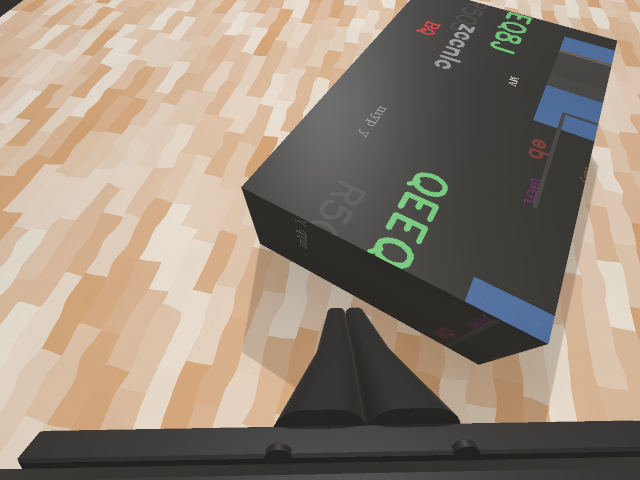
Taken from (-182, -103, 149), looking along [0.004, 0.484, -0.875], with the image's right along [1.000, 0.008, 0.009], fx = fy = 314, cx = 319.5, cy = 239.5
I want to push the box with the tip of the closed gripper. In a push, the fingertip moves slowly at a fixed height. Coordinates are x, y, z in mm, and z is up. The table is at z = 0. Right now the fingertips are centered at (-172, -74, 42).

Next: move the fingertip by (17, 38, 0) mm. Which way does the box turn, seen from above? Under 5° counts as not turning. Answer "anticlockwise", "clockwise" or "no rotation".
no rotation

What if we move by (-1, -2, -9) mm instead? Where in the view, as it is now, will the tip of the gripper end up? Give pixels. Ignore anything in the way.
(339, 328)

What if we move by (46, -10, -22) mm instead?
(457, 358)

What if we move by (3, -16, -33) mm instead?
(347, 375)

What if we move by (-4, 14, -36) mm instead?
(329, 306)

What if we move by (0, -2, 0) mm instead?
(345, 323)

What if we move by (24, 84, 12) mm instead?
(394, 120)
